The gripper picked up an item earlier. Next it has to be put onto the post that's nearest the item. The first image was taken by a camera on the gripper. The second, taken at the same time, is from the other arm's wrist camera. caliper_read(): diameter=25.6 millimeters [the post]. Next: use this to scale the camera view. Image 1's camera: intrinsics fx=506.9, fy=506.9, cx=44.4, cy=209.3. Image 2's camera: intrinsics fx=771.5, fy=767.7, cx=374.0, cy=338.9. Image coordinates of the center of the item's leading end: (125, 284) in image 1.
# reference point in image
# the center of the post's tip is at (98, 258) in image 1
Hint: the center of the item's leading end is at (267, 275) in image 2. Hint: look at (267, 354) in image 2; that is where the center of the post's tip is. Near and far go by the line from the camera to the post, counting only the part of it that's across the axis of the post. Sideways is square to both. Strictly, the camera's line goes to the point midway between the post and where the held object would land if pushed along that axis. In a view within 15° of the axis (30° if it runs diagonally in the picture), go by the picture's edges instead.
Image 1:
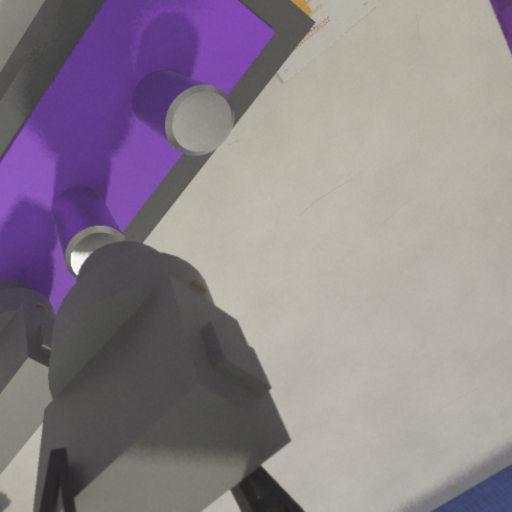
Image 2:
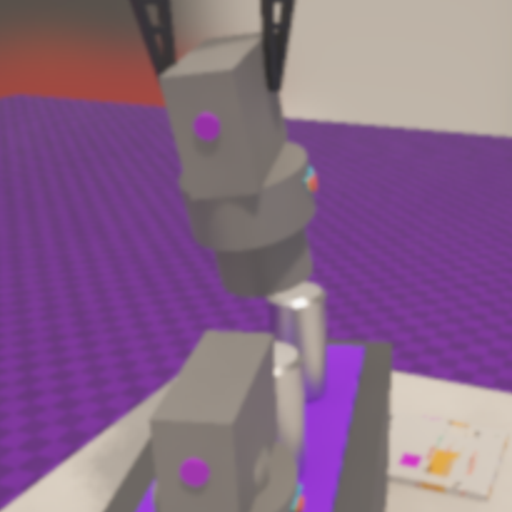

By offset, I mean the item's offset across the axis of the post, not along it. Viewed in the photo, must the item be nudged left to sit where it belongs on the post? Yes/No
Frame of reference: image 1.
Yes
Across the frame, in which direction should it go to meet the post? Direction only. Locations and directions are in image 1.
left
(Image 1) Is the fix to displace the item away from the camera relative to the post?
Yes
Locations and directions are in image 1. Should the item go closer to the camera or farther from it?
Farther
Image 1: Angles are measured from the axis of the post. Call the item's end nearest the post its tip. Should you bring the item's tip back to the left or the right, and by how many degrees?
The left, 10°
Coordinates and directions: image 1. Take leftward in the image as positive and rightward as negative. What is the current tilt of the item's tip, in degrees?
-10°
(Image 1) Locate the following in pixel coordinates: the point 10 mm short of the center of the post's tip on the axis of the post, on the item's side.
(103, 270)
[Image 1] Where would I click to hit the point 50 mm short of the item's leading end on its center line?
(138, 393)
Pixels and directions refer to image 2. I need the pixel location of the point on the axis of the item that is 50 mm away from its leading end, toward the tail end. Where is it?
(237, 138)
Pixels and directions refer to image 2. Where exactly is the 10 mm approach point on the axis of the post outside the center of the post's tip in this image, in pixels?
(266, 329)
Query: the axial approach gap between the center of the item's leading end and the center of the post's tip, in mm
28.8 mm
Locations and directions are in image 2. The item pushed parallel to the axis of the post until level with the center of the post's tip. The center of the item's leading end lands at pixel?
(270, 347)
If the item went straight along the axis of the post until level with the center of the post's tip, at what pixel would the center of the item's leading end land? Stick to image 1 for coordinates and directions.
(107, 246)
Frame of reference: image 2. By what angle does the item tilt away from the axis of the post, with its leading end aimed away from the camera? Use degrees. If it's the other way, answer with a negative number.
5
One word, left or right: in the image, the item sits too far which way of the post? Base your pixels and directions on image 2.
right
